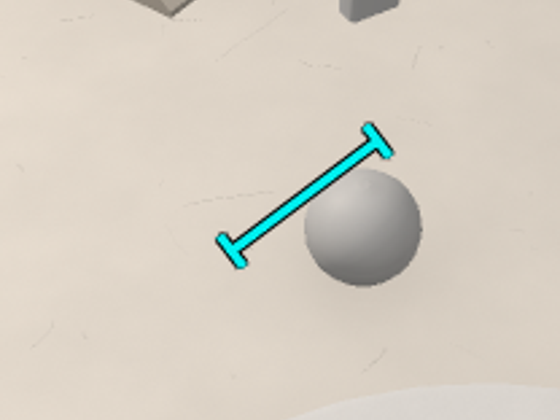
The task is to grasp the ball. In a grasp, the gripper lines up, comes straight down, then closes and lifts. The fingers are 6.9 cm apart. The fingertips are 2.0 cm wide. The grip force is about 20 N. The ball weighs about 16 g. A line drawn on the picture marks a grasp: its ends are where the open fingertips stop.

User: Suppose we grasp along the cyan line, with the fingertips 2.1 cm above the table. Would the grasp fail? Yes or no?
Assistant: Yes
